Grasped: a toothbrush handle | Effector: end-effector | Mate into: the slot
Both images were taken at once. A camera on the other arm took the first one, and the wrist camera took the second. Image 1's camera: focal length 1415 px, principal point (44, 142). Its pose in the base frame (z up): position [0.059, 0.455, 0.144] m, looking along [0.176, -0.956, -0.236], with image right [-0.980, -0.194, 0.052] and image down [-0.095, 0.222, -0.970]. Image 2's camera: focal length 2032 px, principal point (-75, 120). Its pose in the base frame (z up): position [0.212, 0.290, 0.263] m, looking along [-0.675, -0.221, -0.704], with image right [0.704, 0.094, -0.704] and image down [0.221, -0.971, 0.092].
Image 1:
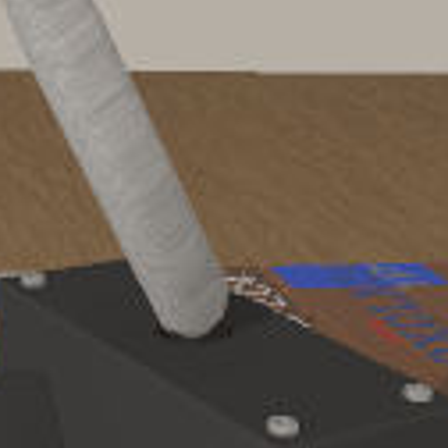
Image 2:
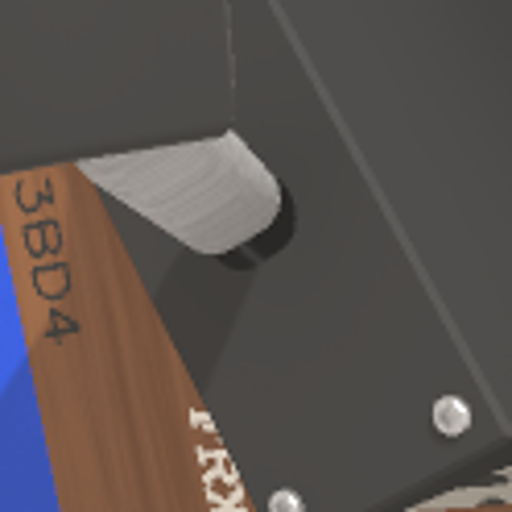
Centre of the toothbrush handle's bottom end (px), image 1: (202, 321)
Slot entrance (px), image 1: (195, 330)
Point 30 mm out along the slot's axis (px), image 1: (209, 160)
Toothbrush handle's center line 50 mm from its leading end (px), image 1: (86, 83)
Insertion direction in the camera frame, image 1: [-0.05, 0.97, 0.24]
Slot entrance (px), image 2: (249, 221)
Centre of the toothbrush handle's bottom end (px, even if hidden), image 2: (231, 211)
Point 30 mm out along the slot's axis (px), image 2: (93, 255)
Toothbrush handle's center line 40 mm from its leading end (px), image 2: (174, 162)
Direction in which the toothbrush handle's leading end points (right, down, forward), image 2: [0.29, 0.17, 0.94]
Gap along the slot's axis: 2.3 mm
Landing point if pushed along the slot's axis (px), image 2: (242, 209)
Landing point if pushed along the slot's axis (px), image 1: (201, 334)
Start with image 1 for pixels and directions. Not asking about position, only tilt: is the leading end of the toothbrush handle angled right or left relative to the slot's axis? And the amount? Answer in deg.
Right, 24.4°
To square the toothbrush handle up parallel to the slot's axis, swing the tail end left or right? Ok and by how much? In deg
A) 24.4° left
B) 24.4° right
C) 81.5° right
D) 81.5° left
B
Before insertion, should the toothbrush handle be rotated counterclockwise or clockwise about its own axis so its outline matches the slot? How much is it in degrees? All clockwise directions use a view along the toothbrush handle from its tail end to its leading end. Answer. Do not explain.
Clockwise, 1.9°
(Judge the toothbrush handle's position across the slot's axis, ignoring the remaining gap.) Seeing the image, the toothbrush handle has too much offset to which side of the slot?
The right
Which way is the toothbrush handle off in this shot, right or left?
It's off to the right.
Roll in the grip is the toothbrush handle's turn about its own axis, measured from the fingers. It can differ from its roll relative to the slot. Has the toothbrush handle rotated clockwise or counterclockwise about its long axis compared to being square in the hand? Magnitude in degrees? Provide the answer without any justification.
Counterclockwise, 34.3°
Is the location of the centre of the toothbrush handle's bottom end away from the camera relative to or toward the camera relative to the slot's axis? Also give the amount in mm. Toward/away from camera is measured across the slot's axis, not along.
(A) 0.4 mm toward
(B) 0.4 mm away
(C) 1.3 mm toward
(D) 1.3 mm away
C
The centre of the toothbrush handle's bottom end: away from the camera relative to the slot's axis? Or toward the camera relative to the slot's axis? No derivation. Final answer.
Toward
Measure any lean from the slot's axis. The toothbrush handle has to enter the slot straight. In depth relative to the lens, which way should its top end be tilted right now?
Away from the lens
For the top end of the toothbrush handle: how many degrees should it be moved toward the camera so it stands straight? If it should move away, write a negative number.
-20.7°
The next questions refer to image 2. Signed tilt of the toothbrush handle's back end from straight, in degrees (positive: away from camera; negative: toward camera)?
-30.4°
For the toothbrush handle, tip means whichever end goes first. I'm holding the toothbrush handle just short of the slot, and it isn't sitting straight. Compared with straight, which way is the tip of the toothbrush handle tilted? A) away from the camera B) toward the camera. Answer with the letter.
A
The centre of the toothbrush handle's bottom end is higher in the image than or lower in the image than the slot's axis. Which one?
Higher
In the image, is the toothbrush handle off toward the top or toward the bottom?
Top
